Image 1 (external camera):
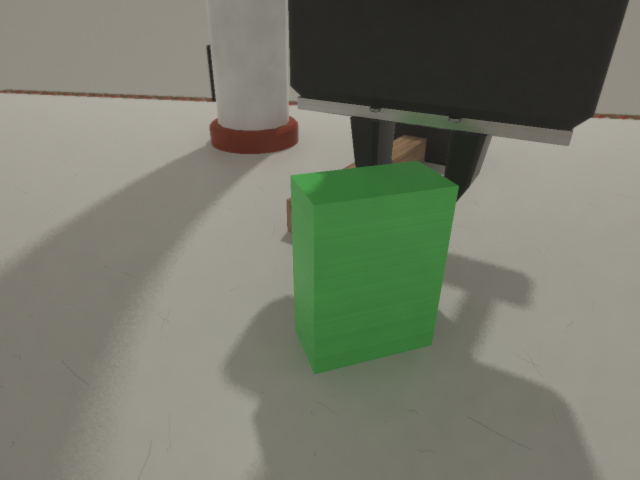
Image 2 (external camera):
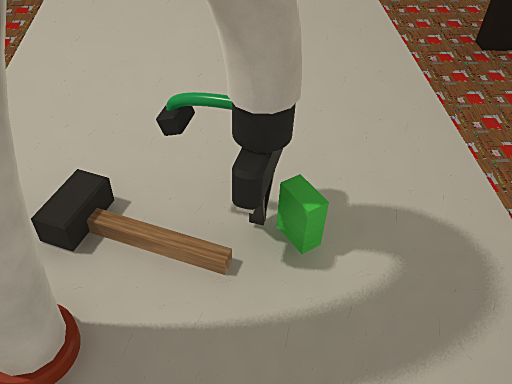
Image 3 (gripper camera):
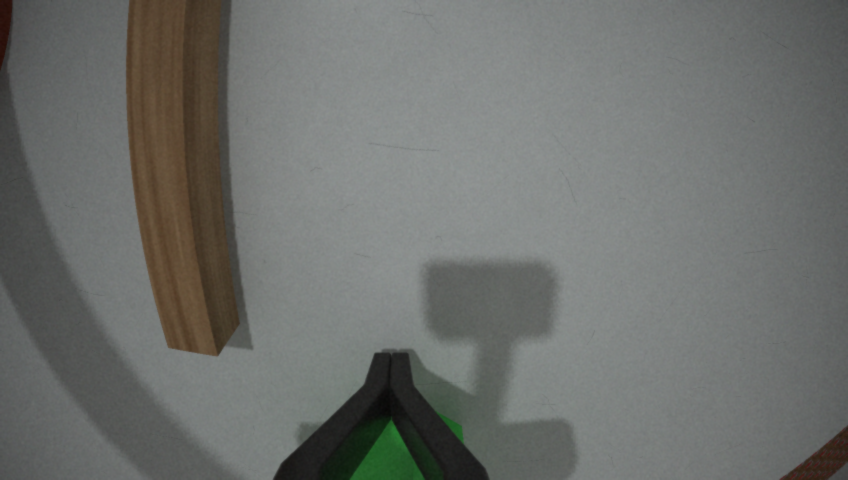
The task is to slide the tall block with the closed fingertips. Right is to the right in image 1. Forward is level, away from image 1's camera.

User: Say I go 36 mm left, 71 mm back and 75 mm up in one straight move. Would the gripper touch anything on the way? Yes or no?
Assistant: Yes
